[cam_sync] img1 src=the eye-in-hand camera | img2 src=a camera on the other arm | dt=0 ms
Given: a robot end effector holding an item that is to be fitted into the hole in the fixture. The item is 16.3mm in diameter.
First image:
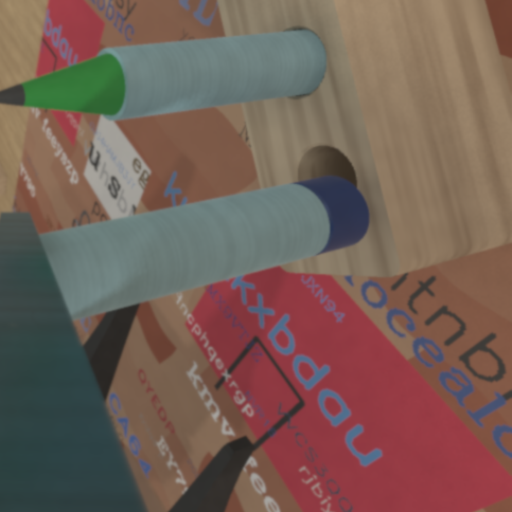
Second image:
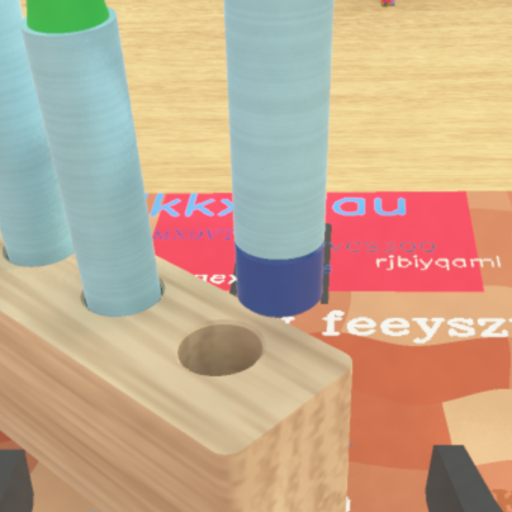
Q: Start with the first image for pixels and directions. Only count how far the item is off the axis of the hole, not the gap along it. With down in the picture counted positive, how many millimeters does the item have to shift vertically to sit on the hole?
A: -7.8 mm

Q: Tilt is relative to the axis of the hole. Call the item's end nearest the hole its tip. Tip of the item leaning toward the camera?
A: No

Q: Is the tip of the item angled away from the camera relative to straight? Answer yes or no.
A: yes

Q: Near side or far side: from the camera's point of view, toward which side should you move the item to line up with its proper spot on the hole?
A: Far side
